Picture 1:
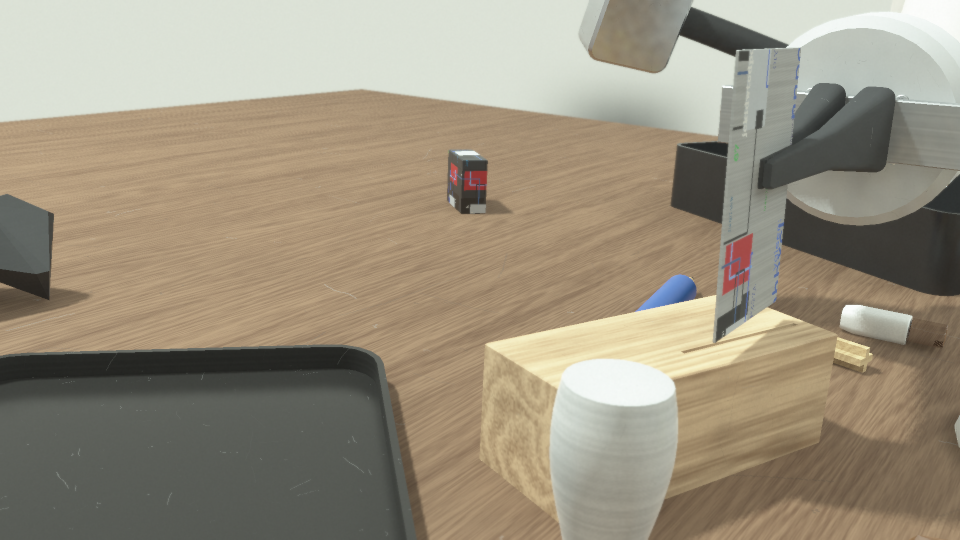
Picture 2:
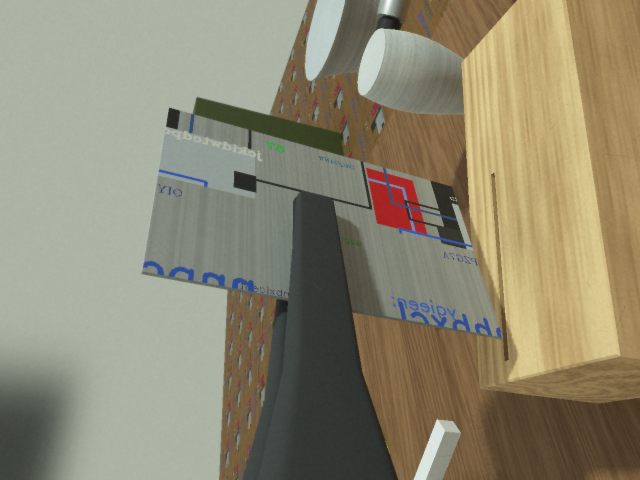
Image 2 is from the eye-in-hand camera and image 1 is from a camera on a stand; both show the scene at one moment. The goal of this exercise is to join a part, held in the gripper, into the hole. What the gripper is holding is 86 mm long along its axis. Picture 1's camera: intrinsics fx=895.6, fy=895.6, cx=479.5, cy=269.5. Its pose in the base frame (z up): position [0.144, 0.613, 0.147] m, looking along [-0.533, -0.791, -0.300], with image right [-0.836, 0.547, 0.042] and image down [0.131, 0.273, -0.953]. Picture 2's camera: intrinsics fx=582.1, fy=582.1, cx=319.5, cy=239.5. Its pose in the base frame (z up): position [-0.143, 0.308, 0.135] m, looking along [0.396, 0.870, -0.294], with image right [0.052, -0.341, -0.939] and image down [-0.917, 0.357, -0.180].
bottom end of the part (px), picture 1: x=746, y=320
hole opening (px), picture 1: x=741, y=337
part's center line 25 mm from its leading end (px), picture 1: x=753, y=246
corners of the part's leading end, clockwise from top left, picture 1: x=714, y=341, x=772, y=302, x=774, y=302, x=717, y=342
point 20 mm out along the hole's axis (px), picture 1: x=750, y=279
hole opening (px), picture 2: x=499, y=260
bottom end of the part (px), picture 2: x=474, y=254
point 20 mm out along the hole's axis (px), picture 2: x=434, y=247
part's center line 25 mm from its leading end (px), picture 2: x=394, y=235
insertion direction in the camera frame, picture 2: [0.94, 0.18, 0.29]
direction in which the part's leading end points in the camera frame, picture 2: [0.92, 0.21, 0.33]
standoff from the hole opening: 6.7 mm
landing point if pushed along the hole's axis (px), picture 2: x=494, y=258
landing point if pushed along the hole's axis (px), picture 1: x=743, y=339
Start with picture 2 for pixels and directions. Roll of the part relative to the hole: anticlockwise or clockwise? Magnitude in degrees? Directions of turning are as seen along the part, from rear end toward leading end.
20 deg anticlockwise
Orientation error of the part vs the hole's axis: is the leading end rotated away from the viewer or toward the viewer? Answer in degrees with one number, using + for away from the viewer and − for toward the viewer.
2
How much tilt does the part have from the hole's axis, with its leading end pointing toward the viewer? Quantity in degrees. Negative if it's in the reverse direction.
-2
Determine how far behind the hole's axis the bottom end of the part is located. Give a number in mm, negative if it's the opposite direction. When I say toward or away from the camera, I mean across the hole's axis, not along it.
2.2
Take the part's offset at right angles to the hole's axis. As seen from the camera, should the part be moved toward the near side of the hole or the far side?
near
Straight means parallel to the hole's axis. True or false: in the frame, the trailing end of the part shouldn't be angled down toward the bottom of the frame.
False
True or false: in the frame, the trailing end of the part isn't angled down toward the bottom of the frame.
True
